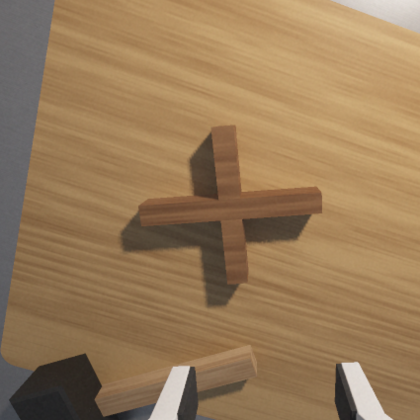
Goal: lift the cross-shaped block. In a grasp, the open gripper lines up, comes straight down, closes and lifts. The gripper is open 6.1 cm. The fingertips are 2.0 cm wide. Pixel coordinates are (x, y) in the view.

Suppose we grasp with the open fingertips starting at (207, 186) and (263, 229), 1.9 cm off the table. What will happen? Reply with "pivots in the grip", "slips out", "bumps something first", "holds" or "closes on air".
holds
